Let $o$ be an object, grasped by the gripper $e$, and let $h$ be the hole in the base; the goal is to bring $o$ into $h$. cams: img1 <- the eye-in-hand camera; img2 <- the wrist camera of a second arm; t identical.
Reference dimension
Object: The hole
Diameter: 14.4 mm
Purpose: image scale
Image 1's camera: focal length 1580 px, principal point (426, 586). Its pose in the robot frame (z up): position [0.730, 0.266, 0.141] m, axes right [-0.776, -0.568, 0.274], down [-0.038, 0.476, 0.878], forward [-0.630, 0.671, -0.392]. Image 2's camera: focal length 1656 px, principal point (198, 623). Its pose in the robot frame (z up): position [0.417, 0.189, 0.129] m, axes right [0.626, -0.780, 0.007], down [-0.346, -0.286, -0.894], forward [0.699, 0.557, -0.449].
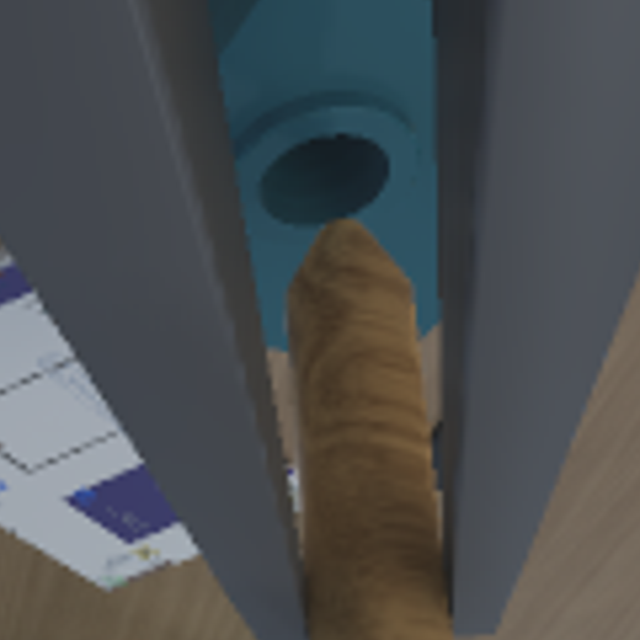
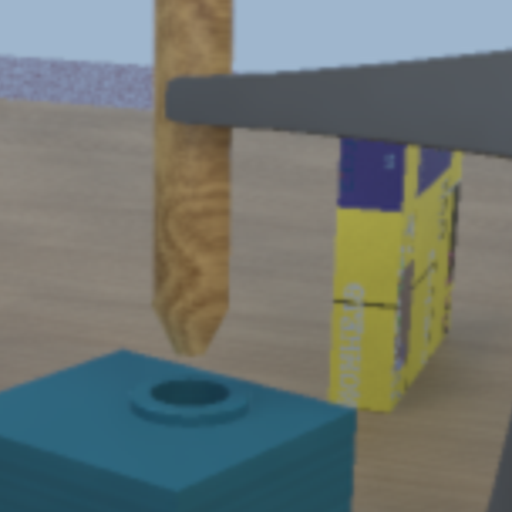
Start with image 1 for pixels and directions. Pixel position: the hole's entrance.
(324, 182)

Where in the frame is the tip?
(342, 233)

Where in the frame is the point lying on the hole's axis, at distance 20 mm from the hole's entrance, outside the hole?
(373, 335)

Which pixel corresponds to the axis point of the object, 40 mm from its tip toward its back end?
(375, 581)

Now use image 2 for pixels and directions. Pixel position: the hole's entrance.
(190, 392)

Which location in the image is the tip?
(190, 354)

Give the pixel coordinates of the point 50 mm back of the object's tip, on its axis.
(193, 50)

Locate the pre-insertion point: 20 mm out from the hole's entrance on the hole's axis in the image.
(190, 280)

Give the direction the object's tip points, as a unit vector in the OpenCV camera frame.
[-0.01, 0.96, 0.28]

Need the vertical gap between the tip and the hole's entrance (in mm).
7.0 mm

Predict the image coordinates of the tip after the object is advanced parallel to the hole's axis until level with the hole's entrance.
(190, 393)

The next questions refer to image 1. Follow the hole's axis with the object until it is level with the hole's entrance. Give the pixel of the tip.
(326, 181)

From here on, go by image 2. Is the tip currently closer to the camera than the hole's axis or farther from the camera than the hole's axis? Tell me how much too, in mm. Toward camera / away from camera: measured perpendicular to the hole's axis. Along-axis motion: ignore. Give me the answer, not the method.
closer, 0.2 mm

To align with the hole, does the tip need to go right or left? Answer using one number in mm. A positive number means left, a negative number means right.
0.0

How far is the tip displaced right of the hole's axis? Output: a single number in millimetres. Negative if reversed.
0.0

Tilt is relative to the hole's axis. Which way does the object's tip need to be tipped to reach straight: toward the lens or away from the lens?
Away from the lens, by 10°.

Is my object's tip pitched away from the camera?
No.
